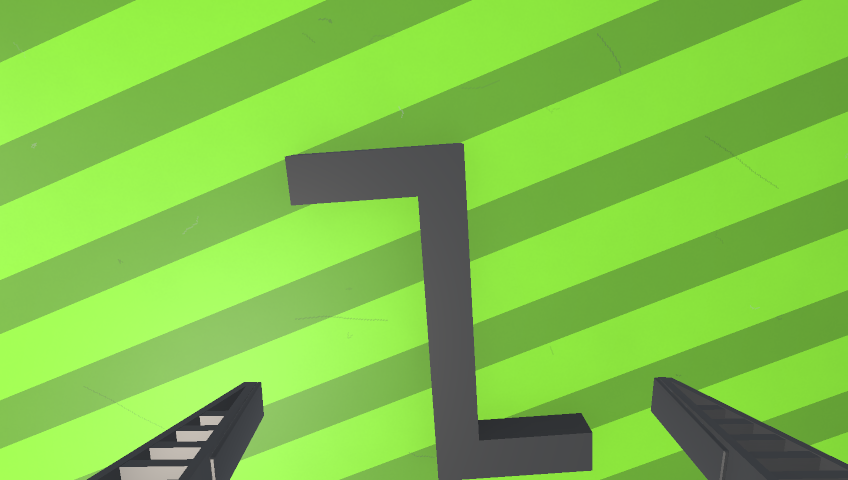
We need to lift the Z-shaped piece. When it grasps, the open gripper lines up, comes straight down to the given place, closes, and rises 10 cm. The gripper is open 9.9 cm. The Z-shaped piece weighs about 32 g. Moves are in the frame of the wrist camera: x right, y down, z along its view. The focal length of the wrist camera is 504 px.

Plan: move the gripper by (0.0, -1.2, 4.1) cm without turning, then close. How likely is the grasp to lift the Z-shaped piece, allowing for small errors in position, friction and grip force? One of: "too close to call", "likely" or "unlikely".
likely
